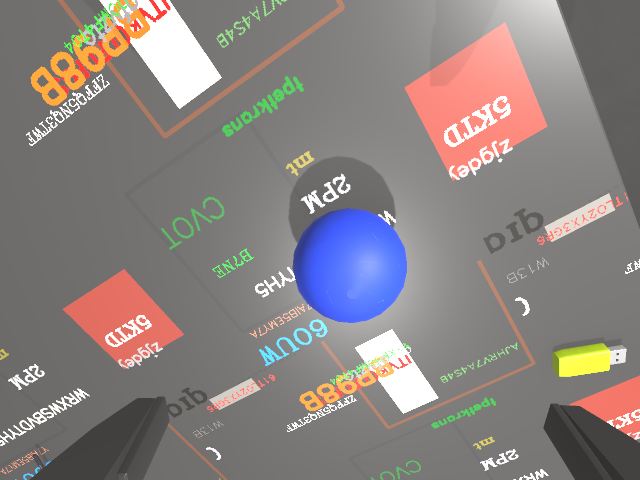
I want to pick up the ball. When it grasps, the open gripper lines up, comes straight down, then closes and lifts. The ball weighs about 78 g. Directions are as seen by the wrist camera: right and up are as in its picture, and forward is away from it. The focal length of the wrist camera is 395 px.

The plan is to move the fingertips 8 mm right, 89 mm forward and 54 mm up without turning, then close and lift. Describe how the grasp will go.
It slips out as the fingers close.

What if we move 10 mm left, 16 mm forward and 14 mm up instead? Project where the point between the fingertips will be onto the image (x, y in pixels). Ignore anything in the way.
[320, 347]

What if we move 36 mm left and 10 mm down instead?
[231, 444]
